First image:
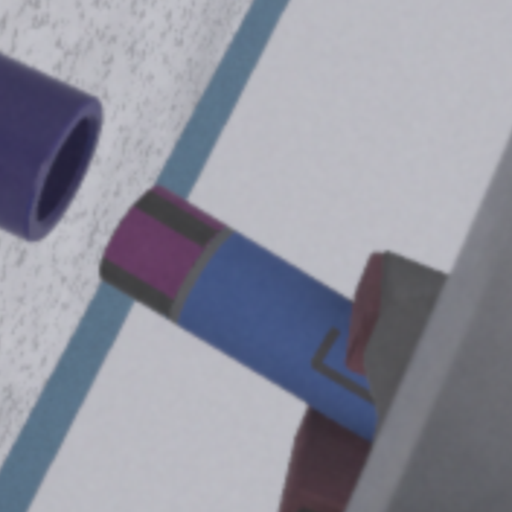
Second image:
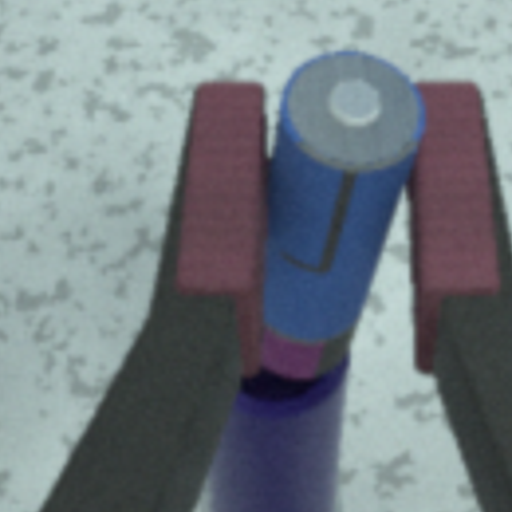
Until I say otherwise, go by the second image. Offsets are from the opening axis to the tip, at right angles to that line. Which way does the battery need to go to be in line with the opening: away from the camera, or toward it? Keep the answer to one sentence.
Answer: It needs to go away from the camera.

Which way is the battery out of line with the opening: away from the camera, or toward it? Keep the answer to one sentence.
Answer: It is out of line toward the camera.

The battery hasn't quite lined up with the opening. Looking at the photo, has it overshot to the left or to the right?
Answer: It has overshot to the right.

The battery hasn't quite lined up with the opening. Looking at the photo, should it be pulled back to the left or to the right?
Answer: It should be pulled back to the left.

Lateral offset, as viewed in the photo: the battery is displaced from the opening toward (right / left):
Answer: Right

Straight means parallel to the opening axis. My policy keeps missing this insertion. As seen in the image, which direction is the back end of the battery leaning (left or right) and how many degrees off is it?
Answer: Right, 5 degrees

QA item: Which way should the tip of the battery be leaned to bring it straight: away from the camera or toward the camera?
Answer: The tip should be leaned 6° toward the camera.
